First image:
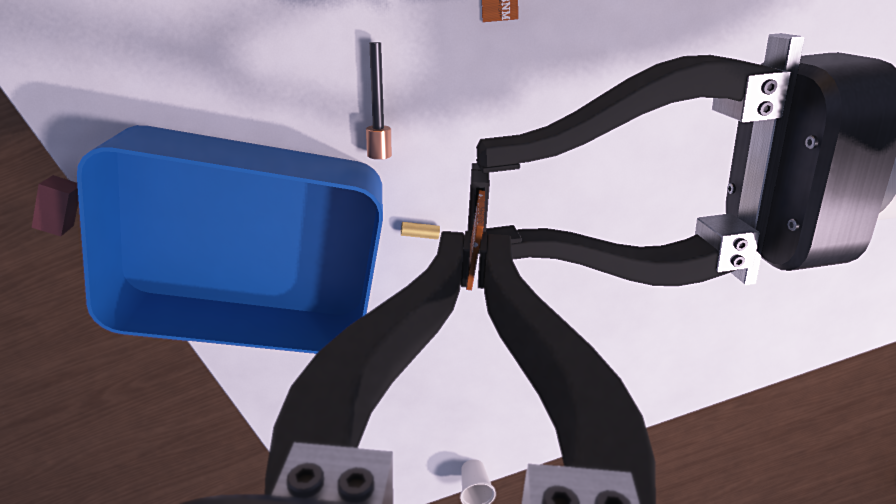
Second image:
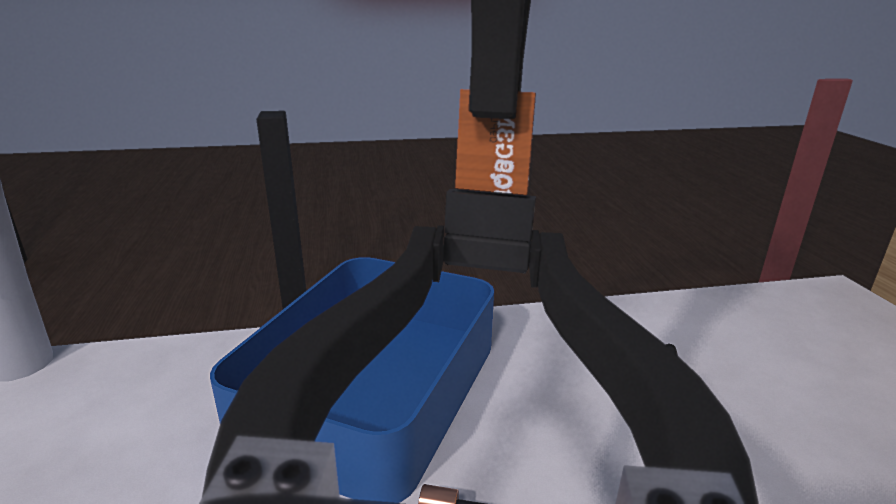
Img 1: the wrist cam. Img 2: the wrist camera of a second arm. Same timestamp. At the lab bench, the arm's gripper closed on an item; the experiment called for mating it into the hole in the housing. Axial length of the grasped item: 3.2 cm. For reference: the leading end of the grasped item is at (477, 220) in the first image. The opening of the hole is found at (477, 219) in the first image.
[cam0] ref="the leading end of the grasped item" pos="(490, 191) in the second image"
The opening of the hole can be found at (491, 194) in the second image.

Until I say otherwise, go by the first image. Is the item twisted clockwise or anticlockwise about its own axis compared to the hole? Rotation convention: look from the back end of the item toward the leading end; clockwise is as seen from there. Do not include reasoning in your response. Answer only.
clockwise
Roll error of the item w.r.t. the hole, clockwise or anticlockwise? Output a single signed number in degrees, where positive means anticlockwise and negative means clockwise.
-5
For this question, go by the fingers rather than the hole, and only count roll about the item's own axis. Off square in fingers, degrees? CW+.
+5°
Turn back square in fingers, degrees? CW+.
-5°
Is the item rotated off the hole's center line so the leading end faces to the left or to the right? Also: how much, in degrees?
right, 1 deg
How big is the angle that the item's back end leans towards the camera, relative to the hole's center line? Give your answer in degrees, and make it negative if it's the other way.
-1
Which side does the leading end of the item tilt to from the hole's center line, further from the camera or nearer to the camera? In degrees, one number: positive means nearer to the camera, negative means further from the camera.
1
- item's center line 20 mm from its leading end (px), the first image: (475, 243)
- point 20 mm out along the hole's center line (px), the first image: (477, 241)
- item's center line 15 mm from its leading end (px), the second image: (494, 145)
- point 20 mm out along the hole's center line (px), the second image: (495, 132)
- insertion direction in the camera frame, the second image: [-0.05, 0.96, 0.29]
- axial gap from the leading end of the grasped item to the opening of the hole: 0.9 mm
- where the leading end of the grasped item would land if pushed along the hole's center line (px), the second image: (490, 194)
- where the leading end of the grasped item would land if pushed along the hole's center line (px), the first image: (477, 219)
